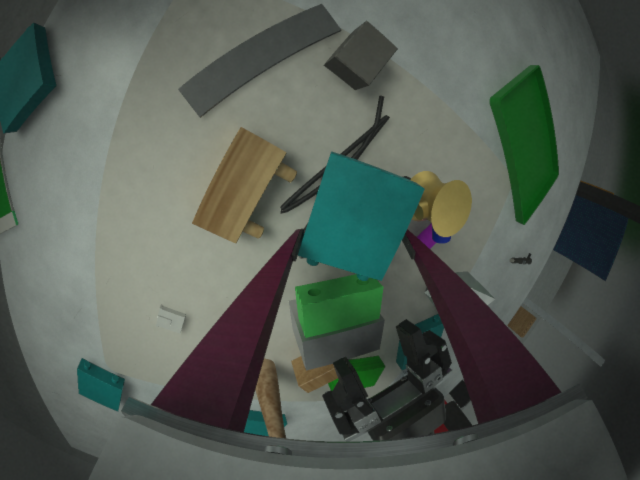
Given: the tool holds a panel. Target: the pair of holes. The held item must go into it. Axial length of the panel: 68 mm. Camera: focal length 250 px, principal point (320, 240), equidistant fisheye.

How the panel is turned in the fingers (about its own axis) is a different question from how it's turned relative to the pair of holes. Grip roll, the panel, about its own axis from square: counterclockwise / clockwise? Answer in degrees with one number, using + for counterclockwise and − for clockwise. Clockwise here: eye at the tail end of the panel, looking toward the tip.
+0.6
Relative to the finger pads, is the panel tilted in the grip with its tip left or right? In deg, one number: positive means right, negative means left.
-20.4
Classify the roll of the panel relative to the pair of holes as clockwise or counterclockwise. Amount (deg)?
Clockwise, 20.5°
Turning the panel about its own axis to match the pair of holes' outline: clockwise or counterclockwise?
Counterclockwise
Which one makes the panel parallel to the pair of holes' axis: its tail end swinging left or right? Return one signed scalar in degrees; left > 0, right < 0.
+19.6
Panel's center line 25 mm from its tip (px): (351, 236)
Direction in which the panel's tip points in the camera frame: [-0.30, 0.86, 0.41]
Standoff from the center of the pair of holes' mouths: 11.1 mm
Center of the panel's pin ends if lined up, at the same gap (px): (339, 272)
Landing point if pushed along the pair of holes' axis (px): (337, 285)
